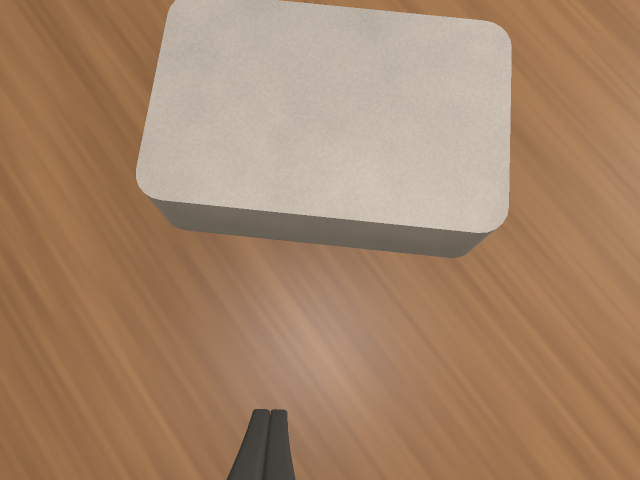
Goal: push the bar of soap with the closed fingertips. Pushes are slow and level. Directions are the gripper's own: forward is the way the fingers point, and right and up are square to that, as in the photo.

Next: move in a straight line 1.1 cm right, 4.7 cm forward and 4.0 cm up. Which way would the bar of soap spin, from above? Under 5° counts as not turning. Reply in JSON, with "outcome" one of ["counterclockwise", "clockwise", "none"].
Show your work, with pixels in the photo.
The push goes from (270, 416) to (322, 176).
In the photo, it goes mostly up.
The center of mass is at (329, 129).
The push's line passes through the center of mass.
Pushing up, through the center of mass, slides it with almost no turn.
Answer: {"outcome": "none"}

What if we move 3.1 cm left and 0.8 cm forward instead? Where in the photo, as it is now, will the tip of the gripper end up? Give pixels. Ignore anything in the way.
(149, 388)
